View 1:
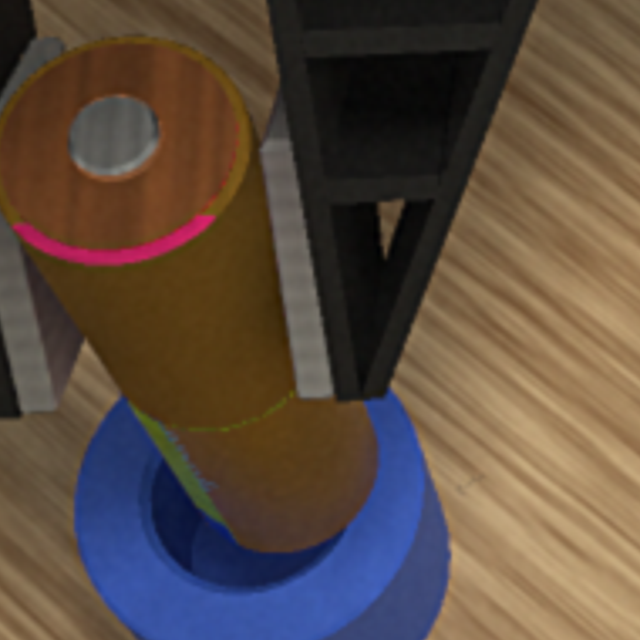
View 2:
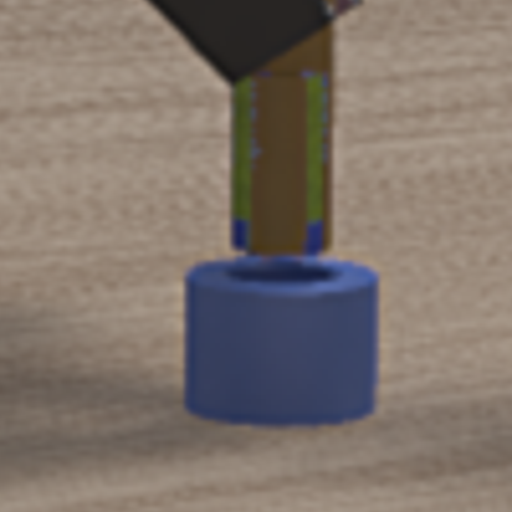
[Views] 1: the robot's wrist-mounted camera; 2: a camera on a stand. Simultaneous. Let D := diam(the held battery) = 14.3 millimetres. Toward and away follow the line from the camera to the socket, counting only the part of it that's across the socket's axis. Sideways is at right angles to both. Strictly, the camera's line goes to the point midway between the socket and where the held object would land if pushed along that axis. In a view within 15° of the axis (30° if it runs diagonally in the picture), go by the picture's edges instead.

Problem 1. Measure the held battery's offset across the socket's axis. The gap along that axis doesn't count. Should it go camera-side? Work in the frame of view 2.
Yes.
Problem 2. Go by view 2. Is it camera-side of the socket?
No.
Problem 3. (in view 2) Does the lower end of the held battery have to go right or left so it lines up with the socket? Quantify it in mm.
0 mm
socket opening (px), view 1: (248, 489)
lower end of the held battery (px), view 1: (285, 464)
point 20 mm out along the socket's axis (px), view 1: (190, 390)
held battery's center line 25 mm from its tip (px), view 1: (215, 330)
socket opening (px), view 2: (282, 272)
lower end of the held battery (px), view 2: (280, 249)
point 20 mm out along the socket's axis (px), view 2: (284, 129)
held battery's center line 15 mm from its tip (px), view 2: (282, 142)
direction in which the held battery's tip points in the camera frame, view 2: [-0.01, 0.99, 0.12]
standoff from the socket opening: 3 mm
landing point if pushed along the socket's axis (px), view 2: (280, 268)
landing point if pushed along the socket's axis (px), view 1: (291, 476)
